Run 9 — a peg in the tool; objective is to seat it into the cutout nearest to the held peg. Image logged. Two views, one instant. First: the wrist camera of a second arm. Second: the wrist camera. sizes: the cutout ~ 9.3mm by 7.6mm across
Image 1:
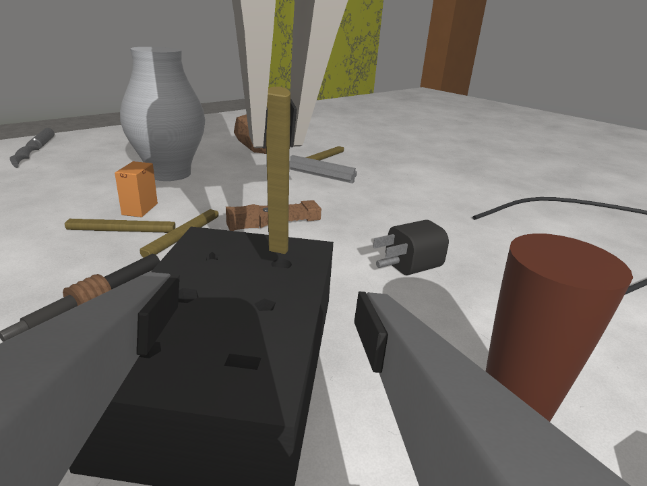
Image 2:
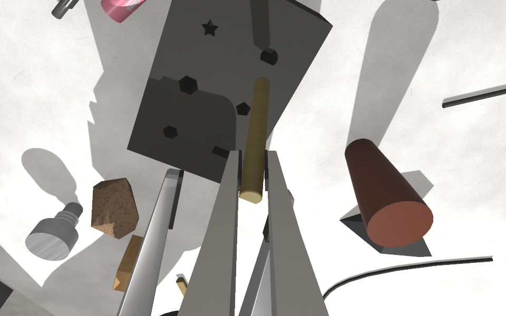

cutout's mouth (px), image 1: (281, 264)
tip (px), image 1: (278, 249)
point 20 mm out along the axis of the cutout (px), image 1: (282, 224)
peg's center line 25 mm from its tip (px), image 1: (278, 202)
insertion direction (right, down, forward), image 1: [-0.06, 0.88, 0.47]
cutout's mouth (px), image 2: (269, 57)
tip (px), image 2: (262, 83)
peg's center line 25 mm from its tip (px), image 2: (258, 115)
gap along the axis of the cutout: 13 mm
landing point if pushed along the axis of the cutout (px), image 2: (261, 75)
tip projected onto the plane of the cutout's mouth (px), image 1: (278, 275)
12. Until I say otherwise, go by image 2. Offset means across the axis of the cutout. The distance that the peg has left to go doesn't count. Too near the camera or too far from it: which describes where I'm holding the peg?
Too far from it.
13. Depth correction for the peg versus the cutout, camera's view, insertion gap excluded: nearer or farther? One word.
nearer
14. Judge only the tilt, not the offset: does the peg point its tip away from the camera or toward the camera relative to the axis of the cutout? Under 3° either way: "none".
toward
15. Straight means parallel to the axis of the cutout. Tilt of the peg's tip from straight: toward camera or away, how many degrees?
Toward, 13°
